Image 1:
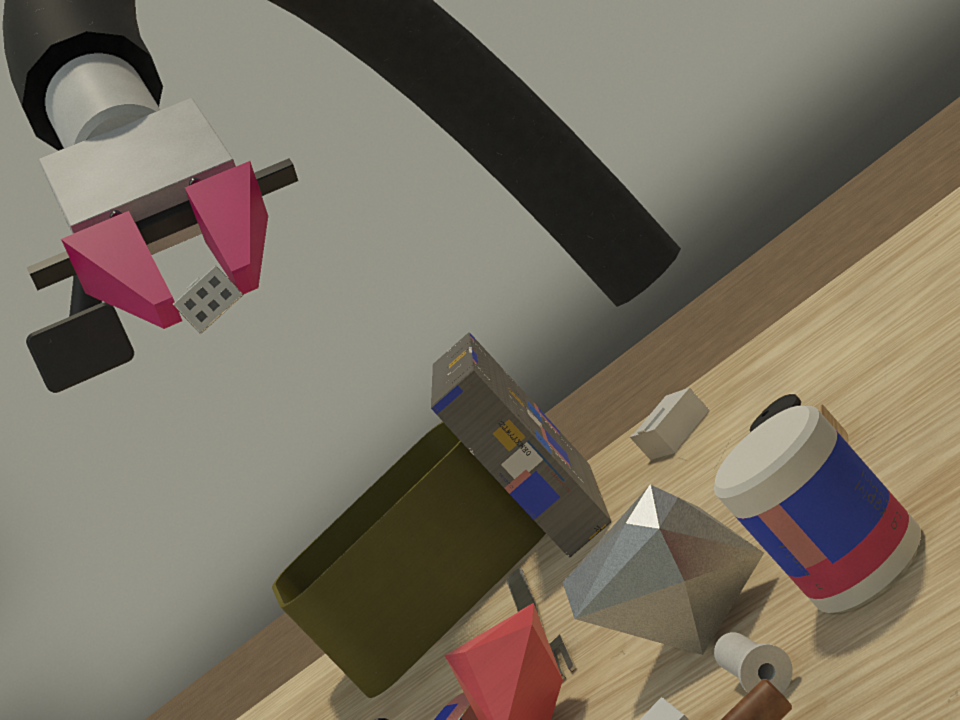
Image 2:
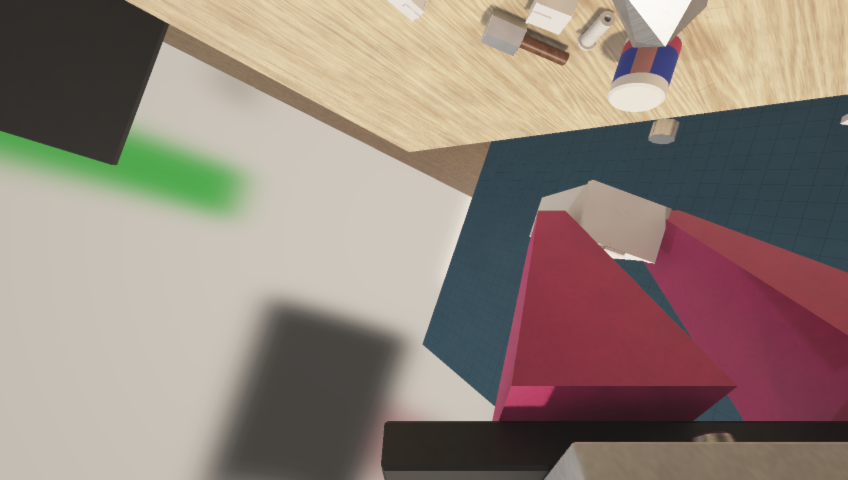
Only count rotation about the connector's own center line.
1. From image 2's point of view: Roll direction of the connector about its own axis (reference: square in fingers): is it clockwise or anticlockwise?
Clockwise
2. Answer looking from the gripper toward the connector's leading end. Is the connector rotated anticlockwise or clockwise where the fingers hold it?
Clockwise
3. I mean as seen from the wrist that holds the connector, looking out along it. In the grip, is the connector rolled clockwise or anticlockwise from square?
Clockwise
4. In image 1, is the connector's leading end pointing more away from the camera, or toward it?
Toward
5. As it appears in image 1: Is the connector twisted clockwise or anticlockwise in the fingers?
Anticlockwise
